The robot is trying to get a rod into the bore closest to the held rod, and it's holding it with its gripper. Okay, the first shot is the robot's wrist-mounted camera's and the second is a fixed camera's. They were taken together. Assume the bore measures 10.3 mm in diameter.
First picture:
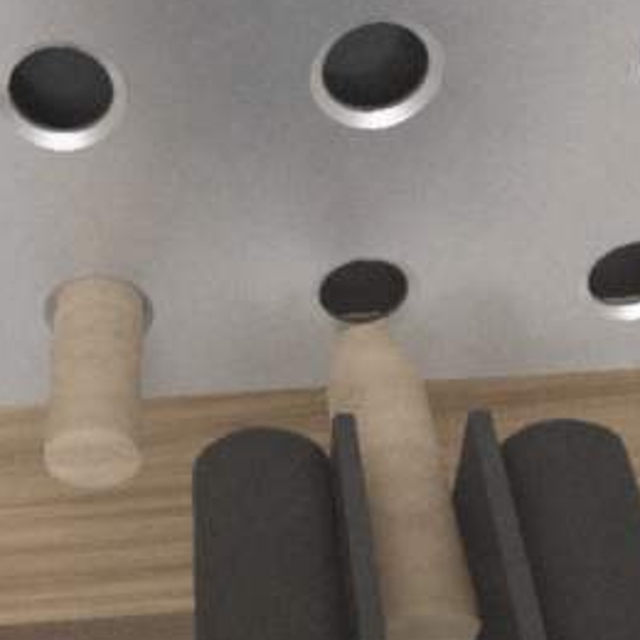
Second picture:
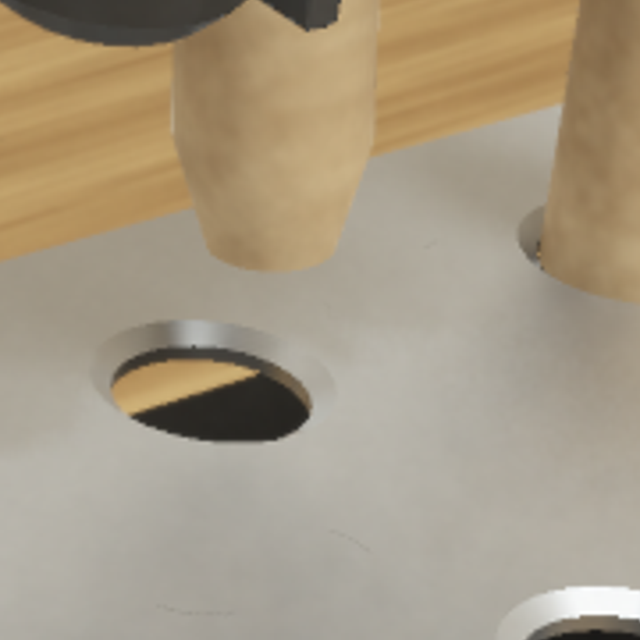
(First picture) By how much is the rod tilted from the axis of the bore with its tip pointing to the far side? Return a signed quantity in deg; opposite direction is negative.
-6
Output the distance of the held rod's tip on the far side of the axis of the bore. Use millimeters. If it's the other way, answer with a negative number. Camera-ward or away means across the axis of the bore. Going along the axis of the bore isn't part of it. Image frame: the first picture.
-1.9
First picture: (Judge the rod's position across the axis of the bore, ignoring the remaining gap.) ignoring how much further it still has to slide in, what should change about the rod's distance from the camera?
make it farther
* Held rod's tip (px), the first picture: x=364, y=342
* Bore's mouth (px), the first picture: x=364, y=297
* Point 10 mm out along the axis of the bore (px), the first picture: x=375, y=363
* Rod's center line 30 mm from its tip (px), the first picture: x=419, y=600
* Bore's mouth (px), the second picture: x=213, y=380
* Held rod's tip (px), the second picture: x=270, y=244
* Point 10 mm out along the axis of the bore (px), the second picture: x=235, y=206
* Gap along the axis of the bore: 8.4 mm
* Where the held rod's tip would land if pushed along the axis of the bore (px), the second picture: x=251, y=390
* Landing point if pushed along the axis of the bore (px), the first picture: x=355, y=287
